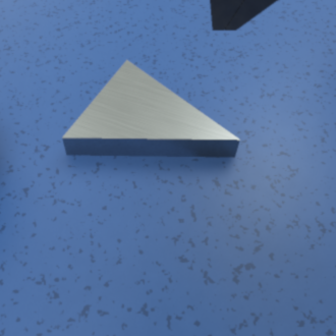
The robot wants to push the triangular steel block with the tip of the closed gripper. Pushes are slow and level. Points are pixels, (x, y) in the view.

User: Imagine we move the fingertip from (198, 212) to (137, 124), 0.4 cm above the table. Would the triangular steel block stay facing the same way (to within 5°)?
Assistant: Yes
